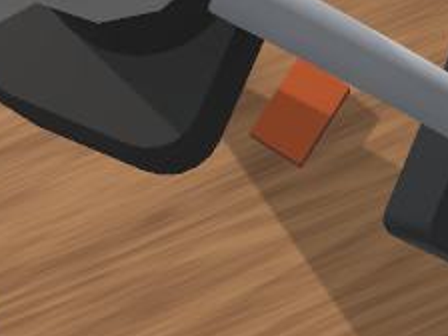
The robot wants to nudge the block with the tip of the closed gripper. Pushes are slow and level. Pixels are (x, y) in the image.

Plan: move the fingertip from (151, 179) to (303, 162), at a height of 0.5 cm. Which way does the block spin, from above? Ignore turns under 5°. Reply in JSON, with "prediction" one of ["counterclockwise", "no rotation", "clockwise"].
{"prediction": "counterclockwise"}
